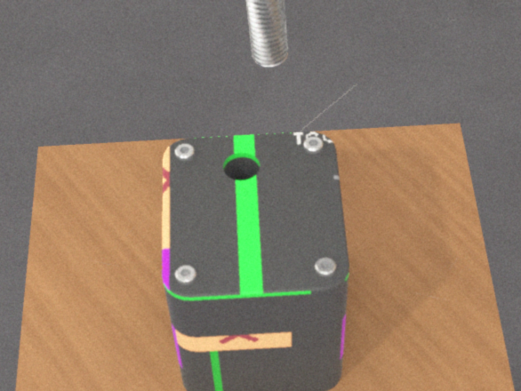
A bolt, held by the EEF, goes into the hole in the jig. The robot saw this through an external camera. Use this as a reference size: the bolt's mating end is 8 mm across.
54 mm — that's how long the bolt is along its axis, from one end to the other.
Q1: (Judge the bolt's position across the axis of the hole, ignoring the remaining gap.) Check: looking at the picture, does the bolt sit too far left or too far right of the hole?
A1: Too far right
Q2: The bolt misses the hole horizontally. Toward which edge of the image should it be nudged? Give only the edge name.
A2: left
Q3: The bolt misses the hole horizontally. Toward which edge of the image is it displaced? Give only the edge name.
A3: right
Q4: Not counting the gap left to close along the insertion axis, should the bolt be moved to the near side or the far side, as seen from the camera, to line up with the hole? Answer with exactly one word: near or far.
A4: near
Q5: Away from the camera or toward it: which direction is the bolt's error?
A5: Away from the camera.
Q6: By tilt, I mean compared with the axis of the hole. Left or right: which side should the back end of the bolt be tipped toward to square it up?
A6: Right
